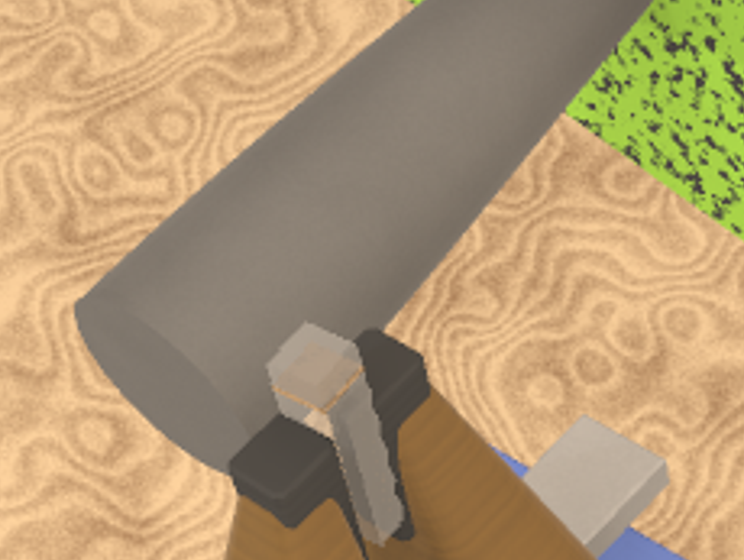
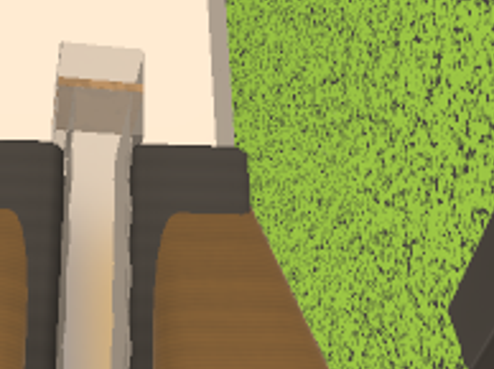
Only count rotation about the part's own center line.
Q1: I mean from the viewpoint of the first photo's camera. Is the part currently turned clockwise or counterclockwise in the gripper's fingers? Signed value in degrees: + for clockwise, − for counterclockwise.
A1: -5

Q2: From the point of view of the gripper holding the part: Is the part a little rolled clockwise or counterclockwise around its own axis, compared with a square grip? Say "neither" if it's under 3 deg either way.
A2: Clockwise

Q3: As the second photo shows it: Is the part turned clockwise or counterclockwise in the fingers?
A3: Clockwise
